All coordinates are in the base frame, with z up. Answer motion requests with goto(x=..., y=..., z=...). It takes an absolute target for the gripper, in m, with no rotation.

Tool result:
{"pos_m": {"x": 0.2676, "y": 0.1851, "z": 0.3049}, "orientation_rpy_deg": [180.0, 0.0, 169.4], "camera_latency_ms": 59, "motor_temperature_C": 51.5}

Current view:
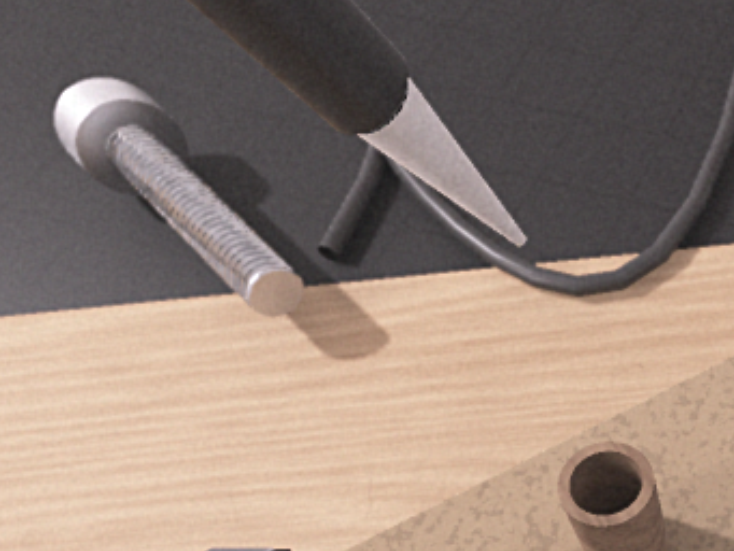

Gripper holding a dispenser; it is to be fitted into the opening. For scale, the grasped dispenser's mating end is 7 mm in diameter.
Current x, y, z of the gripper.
{"x": 0.2676, "y": 0.1851, "z": 0.3049}
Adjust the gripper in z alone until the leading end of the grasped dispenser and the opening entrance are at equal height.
goto(x=0.2676, y=0.1851, z=0.2531)
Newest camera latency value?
59 ms
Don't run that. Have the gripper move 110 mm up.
goto(x=0.2676, y=0.1851, z=0.4149)
